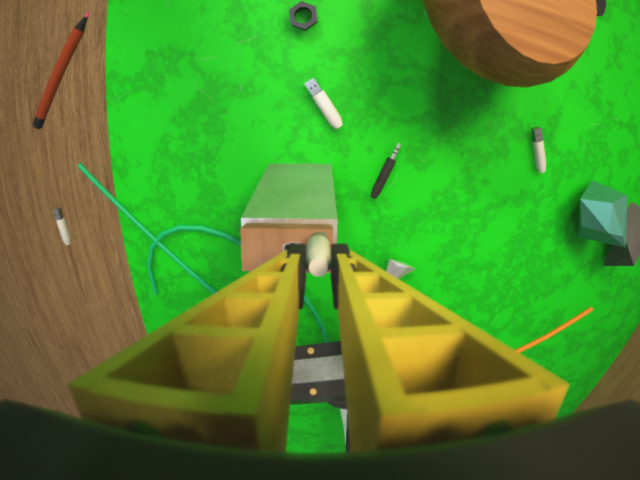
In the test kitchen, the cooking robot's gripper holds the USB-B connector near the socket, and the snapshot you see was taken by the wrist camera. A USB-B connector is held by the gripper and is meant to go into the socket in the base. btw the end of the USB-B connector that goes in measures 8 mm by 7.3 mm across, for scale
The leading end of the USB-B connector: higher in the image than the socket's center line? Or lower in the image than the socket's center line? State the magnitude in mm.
higher, 6 mm
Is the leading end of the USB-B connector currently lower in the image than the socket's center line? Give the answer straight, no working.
no
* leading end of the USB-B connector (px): [318, 239]
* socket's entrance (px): [291, 251]
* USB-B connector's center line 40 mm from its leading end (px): [318, 266]
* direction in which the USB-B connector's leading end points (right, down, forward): [0.00, -0.23, 0.97]
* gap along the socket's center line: 0 mm
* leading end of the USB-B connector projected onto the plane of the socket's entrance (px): [318, 239]
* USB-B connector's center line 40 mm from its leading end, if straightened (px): [318, 266]
